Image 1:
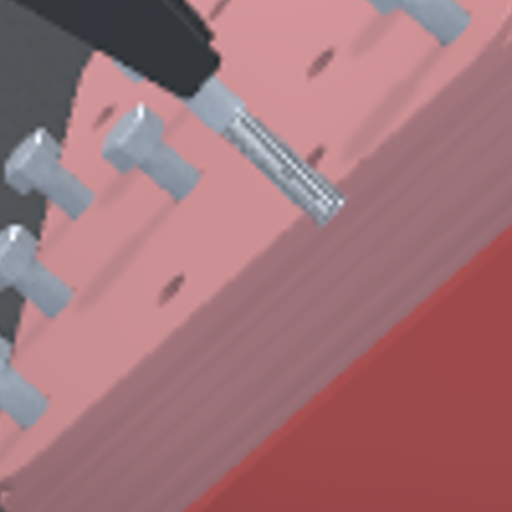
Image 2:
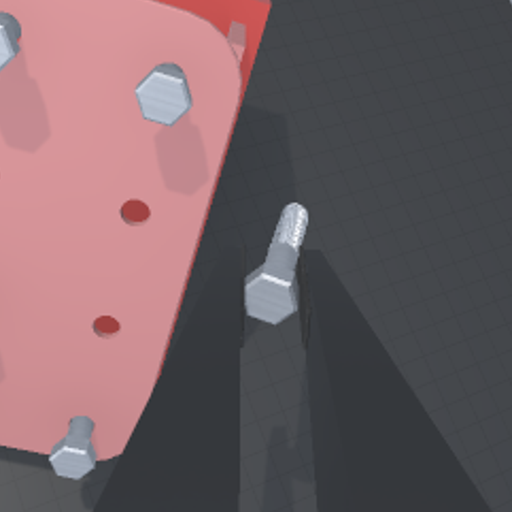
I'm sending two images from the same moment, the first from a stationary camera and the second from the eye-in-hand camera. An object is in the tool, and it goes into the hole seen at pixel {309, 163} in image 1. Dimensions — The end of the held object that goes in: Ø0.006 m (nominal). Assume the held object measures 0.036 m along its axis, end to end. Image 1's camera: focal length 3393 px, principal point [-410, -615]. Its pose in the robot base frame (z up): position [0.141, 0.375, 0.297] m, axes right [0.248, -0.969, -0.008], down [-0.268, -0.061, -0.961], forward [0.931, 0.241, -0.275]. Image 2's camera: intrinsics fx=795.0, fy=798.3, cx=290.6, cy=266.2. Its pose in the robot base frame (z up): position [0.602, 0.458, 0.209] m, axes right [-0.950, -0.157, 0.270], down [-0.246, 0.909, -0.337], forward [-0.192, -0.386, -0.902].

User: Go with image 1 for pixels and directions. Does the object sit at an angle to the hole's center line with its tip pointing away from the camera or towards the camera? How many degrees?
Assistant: 11° towards
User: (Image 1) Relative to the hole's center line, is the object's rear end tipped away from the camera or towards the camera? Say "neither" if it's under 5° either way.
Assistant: away
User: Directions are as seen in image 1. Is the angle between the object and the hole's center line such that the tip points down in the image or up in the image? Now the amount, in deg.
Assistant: 2° down
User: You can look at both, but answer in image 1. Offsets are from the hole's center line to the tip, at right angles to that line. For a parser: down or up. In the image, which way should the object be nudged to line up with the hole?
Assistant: up
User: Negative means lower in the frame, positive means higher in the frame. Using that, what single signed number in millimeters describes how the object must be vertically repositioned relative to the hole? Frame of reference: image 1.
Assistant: +3.1 mm
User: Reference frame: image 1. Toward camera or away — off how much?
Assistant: 34.6 mm toward the camera.
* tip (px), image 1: [333, 212]
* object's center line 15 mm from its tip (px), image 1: [249, 135]
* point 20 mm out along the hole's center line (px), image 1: [207, 74]
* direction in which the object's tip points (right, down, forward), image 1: [0.73, 0.66, -0.20]
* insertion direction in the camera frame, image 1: [0.76, 0.65, -0.01]
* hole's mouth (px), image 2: [135, 213]
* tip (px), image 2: [295, 215]
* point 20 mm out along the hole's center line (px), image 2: [123, 257]
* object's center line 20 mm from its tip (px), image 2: [281, 259]
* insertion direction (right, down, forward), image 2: [-0.05, -0.49, 0.87]
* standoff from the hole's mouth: 3.5 mm
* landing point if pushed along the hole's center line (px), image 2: [294, 208]
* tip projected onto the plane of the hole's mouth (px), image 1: [352, 228]
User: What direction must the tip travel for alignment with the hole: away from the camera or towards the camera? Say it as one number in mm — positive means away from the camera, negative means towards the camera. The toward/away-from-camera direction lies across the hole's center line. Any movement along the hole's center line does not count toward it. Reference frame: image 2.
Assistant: 4.4
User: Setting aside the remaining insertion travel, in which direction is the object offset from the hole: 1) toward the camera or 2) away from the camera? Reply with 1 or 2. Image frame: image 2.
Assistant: 1
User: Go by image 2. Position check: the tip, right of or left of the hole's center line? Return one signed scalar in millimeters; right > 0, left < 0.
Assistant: 34.5
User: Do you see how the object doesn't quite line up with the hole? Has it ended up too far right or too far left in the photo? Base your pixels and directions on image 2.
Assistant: It's ended up too far right.
